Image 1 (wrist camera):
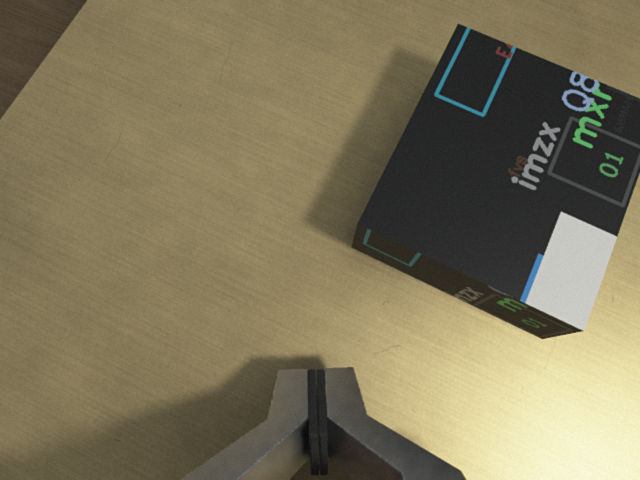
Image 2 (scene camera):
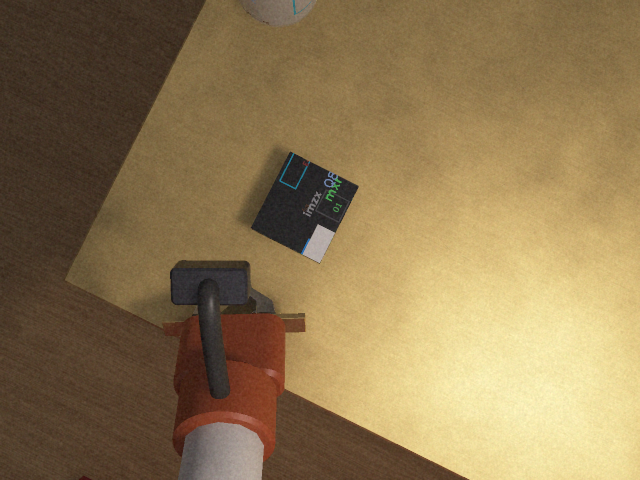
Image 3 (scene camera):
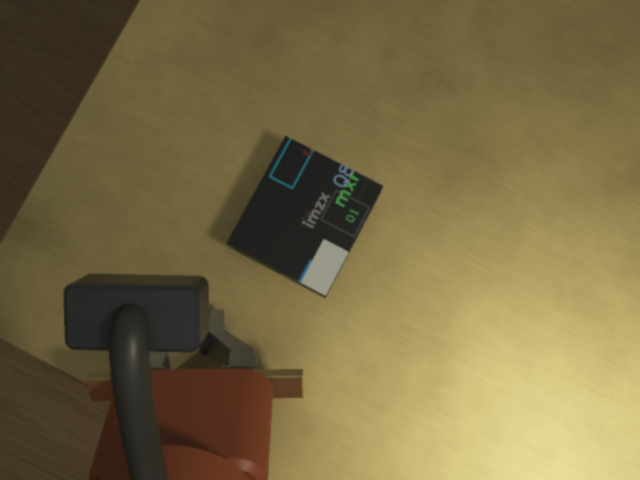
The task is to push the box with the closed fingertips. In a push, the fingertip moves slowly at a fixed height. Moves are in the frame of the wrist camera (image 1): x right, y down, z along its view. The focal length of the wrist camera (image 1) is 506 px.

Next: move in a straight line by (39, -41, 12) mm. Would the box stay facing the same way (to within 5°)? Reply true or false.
true
